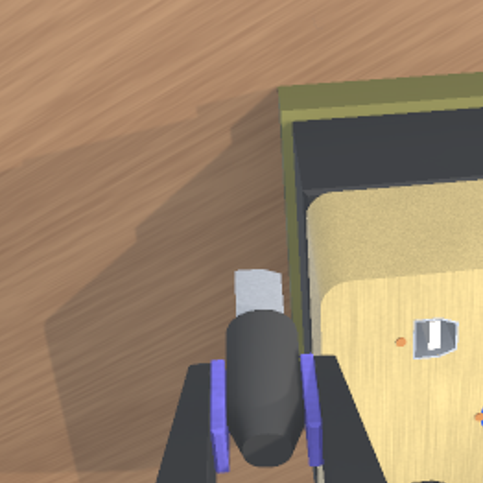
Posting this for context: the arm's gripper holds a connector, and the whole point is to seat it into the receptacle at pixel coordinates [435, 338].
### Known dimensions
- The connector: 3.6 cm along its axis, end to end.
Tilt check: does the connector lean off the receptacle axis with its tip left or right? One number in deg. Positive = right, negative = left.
1.0
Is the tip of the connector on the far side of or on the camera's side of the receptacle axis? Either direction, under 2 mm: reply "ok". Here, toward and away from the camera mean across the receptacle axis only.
Camera's side
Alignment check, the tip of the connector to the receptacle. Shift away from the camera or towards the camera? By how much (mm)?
28.5 mm away
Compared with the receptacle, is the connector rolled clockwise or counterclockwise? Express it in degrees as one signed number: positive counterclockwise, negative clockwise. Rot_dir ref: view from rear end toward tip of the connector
-0.1
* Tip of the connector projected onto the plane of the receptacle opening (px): (256, 244)
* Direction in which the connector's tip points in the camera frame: [-0.03, -0.45, 0.89]
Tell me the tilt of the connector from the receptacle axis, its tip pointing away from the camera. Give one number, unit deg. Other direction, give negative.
-4.8
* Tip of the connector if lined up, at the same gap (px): (449, 383)
